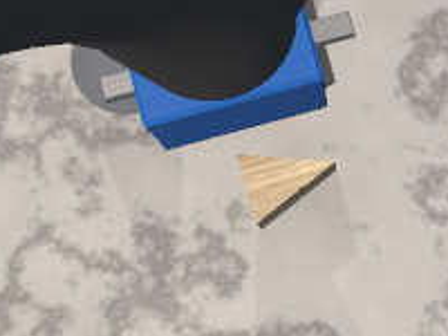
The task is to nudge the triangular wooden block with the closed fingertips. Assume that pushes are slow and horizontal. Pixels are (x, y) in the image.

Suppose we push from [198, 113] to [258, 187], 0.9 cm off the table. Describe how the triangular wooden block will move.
It slides, and turns counterclockwise by about 40° (seen from above).
